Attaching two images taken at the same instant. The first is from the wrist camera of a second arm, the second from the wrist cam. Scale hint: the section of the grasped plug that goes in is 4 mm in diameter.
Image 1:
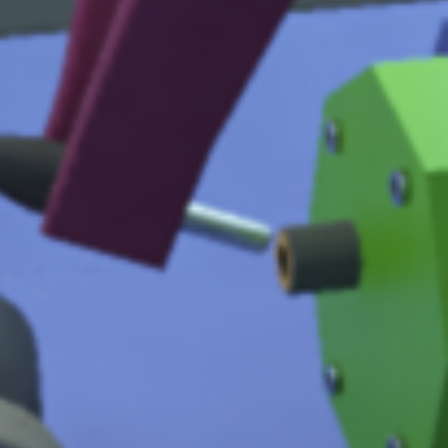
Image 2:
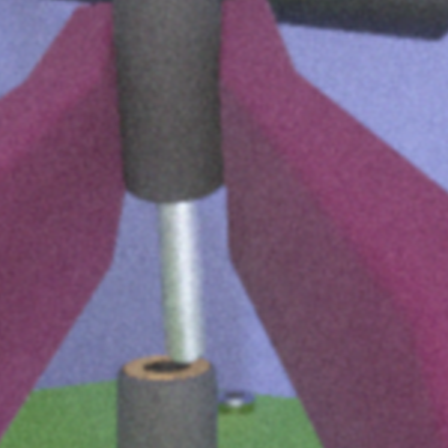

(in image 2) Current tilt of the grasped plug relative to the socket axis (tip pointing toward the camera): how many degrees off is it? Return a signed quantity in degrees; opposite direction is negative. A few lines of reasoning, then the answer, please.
If it were straight, the grasped plug would be seen about 76° from end-on
It's seen about 55° from end-on
Its rear end leans 76 - 55 = 21° toward the camera, so its tip points away from the camera
Final answer: -21
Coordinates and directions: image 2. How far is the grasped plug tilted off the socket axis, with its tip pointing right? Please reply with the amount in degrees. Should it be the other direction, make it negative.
3
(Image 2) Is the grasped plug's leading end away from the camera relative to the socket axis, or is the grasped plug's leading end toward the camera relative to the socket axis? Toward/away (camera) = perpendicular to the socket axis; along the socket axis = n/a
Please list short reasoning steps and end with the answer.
Image 2: tip at (185,353), socket at (166,366)
Image 1: tip at (267,242), socket at (283,261)
Let g be the gap along the axis, d the offset away from image 2's camera, and s the offset to the right in image 2
s ≈ 1.8 mm
In image 2 it looks 1.1 mm out along the axis: 0.97 g + 0.25 d = 1.1
In image 1 it looks -2.8 mm across the axis (down is positive): 0.97 d - 0.23 s = -2.8
Solving: g = 1.8 mm, d = -2.5 mm
Final answer: Toward
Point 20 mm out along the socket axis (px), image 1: (141,275)
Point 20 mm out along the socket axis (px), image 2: (165,151)
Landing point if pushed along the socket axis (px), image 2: (186,373)
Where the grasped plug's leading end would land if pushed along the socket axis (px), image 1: (279,240)
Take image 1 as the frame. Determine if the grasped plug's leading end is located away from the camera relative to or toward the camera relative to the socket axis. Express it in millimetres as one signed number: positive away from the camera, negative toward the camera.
1.2
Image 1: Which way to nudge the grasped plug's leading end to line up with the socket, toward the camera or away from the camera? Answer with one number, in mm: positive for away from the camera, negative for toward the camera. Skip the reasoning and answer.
-1.2
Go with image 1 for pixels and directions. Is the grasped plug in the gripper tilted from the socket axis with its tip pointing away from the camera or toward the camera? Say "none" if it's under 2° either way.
Away
